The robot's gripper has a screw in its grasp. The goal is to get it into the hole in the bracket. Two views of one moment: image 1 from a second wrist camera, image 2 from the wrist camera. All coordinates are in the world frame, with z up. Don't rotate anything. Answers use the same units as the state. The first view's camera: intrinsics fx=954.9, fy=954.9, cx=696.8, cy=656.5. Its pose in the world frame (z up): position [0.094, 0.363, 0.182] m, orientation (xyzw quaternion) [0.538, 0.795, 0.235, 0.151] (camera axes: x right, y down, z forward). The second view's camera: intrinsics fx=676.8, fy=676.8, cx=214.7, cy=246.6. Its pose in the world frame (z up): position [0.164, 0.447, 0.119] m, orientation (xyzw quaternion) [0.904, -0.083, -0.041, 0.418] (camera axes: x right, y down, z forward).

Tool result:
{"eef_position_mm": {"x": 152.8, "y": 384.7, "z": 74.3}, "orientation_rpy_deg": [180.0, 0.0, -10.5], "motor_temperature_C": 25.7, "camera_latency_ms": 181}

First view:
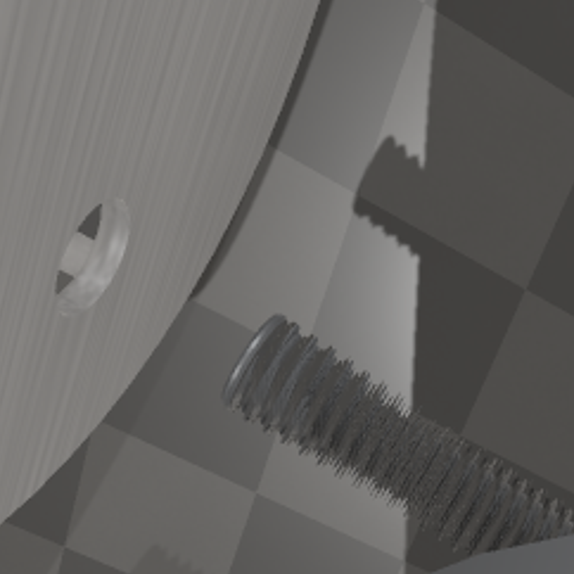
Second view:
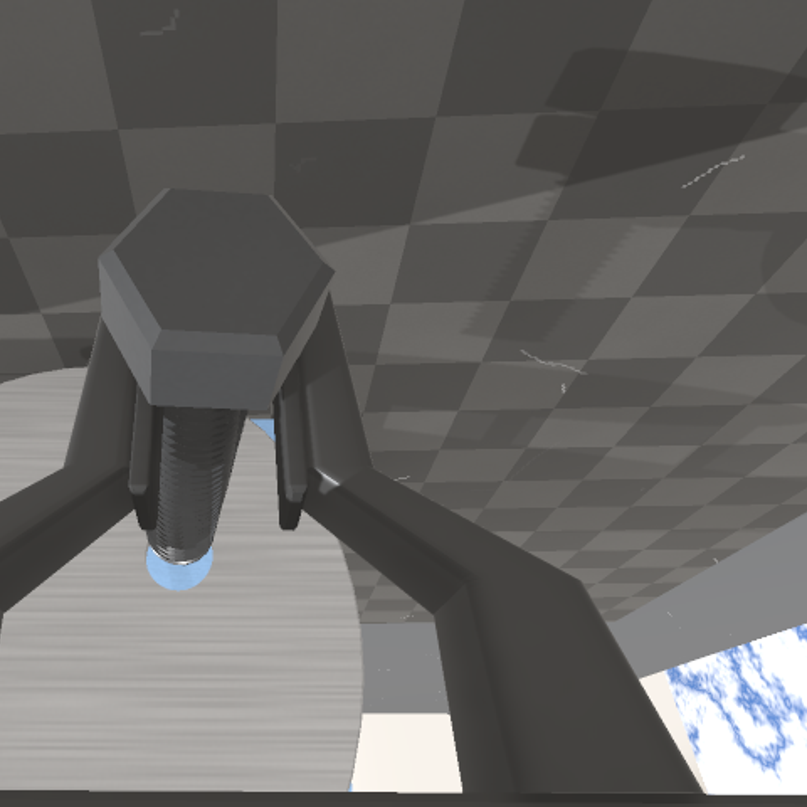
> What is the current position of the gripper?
{"x": 152.8, "y": 384.7, "z": 74.3}
